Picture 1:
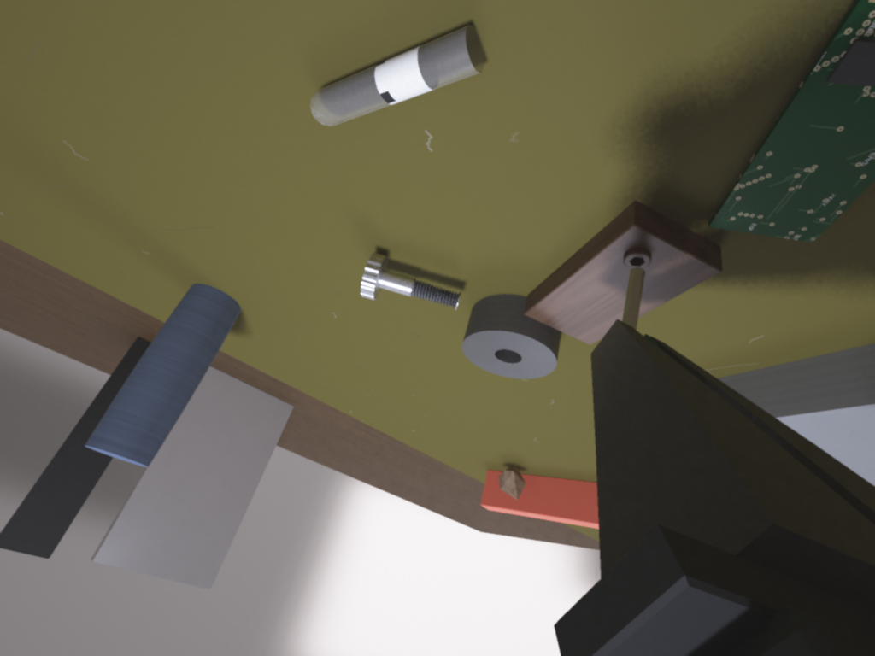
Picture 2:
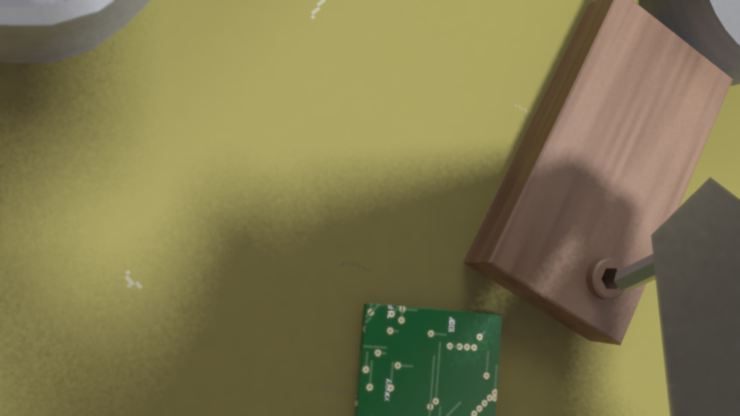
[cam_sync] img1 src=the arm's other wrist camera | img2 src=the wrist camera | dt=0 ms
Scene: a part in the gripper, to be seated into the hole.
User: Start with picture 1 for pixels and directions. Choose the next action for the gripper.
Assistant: Swing the part's tail end 5 degrees to the right and 18 degrees toward the viewer, pivoting on its tip. Then guide it straight in.
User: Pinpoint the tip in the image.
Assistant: [638, 269]
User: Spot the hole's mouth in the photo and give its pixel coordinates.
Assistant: [637, 261]
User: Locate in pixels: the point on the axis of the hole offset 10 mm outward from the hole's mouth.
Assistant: [635, 287]
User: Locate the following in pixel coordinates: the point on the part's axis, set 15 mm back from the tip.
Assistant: [630, 317]
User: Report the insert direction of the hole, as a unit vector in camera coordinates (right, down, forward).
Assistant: [0.26, -0.83, 0.49]
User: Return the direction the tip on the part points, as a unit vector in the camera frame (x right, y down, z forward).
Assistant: [0.23, -0.95, 0.19]
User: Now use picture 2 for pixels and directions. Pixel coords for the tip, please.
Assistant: [622, 281]
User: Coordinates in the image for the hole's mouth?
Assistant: [611, 278]
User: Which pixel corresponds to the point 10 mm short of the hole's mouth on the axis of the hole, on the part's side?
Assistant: [647, 279]
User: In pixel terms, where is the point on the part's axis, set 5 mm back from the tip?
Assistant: [640, 273]
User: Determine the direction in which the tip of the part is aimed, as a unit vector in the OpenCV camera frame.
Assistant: [-0.37, 0.39, 0.85]
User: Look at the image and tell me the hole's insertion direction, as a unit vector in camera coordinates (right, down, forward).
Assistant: [-0.35, 0.07, 0.93]
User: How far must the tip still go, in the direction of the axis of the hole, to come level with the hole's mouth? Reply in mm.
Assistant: 4 mm
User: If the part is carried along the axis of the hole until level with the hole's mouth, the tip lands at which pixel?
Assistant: [610, 281]
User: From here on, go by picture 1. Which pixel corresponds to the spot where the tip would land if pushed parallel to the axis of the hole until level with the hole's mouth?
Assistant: [638, 260]
